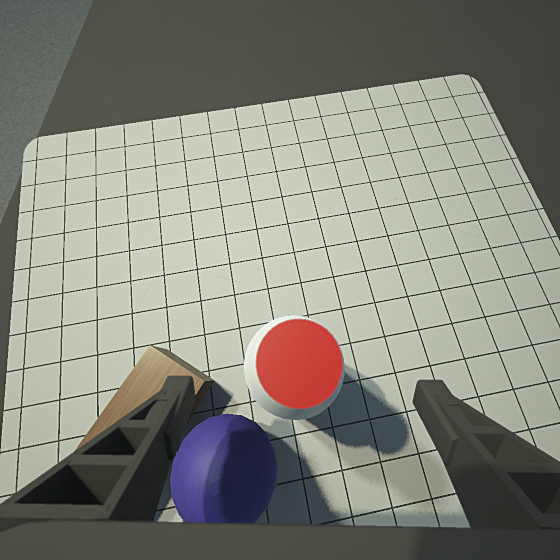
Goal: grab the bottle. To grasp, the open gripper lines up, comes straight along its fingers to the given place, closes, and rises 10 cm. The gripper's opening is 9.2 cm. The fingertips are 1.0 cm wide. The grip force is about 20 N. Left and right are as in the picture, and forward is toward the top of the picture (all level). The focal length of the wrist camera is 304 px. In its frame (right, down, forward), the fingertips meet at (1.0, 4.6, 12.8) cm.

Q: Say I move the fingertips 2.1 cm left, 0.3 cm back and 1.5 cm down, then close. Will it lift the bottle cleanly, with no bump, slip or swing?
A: No.

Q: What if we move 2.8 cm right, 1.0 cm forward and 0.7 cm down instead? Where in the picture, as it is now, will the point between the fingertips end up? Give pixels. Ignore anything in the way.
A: (365, 364)

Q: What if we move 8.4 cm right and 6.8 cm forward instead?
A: (474, 241)

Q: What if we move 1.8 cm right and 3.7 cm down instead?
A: (332, 386)

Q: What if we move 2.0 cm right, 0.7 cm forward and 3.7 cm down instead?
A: (335, 372)

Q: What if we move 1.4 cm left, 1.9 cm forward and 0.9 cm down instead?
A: (271, 345)

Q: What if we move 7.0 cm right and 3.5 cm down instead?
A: (431, 386)
